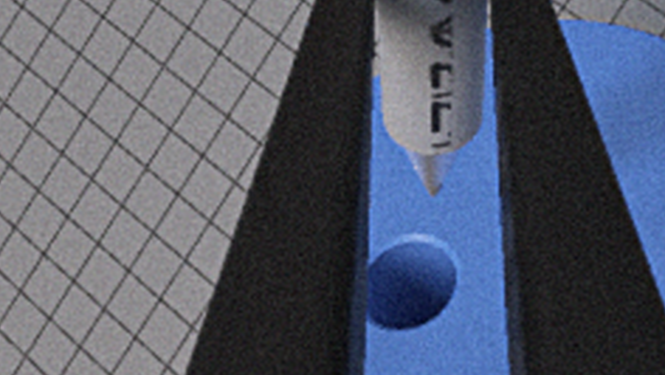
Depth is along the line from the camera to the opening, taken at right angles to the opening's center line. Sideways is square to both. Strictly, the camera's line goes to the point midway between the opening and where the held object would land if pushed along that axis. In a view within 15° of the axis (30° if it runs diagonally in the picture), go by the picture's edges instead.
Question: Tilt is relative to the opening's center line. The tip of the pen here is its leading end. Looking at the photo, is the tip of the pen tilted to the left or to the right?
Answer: To the left.

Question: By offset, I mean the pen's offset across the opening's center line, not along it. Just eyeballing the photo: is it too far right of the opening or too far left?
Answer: It's too far right.

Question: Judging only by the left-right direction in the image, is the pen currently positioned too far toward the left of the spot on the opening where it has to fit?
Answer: No

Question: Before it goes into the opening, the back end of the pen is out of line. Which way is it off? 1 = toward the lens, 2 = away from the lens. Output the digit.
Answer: 1

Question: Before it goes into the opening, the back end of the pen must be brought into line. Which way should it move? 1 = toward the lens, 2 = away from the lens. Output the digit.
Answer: 2
